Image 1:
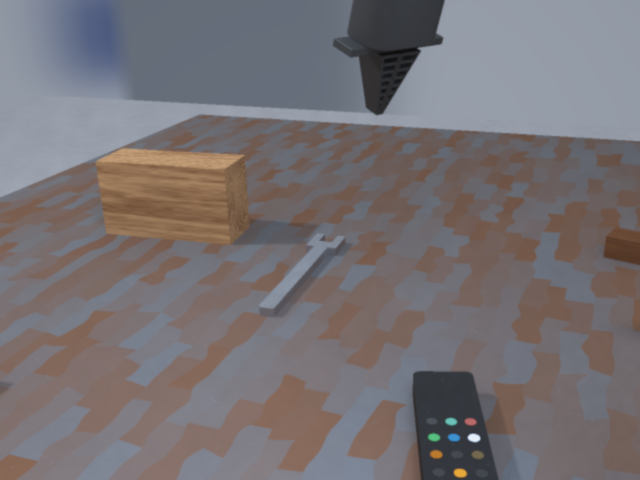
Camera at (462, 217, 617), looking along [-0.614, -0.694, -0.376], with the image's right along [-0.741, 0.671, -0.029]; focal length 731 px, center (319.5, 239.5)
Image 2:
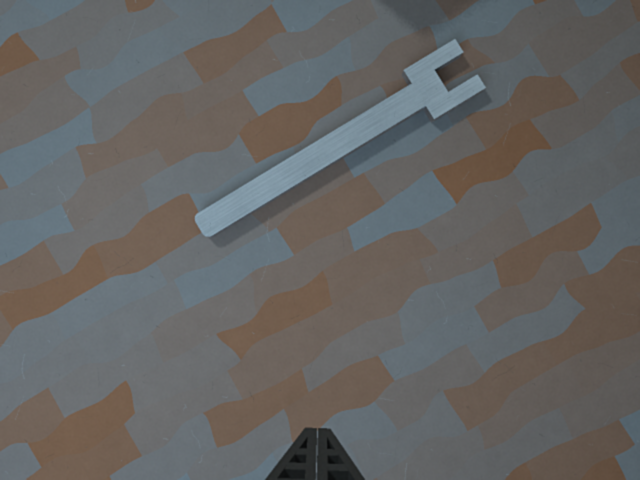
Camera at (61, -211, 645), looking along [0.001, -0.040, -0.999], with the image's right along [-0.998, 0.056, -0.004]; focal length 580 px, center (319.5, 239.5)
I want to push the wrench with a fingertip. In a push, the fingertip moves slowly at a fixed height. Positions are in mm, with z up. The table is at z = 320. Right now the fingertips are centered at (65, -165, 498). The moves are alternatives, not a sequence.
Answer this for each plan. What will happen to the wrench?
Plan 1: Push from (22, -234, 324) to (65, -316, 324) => It slides, and turns clockwise by about 30° (seen from above).
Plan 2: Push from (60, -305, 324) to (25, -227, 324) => It slides, and turns counterclockwise by about 40° (seen from above).
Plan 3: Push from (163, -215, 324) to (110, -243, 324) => It slides along with almost no turn.
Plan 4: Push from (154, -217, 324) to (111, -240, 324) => It slides along with almost no turn.
